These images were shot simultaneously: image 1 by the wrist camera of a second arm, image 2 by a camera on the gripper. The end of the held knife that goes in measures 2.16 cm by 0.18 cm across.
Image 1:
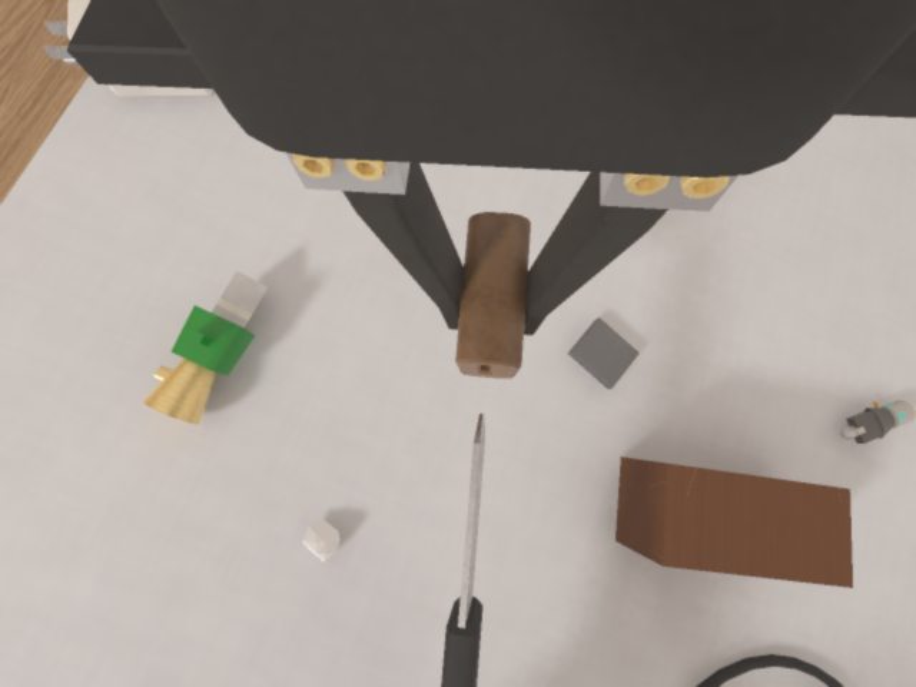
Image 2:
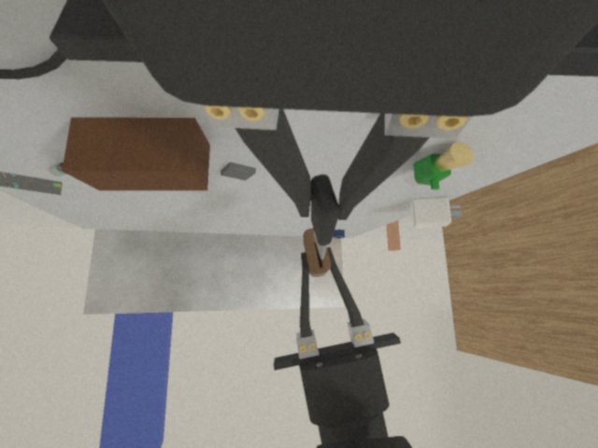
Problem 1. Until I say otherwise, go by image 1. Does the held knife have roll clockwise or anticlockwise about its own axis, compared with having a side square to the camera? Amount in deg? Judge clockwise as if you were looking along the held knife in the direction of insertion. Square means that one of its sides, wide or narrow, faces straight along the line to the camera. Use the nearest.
anticlockwise, 4 degrees
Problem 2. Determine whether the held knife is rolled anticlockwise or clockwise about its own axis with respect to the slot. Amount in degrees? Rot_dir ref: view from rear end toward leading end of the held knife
anticlockwise, 4 degrees
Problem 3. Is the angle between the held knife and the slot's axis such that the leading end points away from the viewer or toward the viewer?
toward
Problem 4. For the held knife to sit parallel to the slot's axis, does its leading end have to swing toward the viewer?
no
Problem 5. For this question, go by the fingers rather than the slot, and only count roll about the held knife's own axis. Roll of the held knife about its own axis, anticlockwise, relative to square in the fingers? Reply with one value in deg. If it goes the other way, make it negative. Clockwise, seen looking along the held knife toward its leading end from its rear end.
21
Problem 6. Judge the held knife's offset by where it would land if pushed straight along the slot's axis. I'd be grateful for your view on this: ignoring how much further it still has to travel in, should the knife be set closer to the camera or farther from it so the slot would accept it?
closer
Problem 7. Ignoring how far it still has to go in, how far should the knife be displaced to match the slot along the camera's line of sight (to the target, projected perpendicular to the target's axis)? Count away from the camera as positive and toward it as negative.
-3.1 mm
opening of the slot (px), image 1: [485, 370]
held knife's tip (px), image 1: [482, 413]
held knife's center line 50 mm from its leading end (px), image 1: [468, 585]
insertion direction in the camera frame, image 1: [0.09, -0.98, 0.16]
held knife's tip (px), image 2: [318, 248]
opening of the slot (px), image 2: [318, 254]
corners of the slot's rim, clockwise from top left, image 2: [314, 242], [317, 241], [323, 267], [319, 267]
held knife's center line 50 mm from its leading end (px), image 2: [320, 232]
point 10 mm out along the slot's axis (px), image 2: [319, 252]
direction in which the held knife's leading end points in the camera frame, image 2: [0.03, 0.29, 0.96]
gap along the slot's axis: 12.8 mm
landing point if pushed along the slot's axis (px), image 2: [317, 251]
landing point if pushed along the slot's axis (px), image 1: [485, 371]
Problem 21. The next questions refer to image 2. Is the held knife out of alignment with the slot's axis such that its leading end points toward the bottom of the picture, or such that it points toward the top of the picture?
down
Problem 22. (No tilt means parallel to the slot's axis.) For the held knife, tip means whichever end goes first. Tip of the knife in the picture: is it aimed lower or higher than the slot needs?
lower
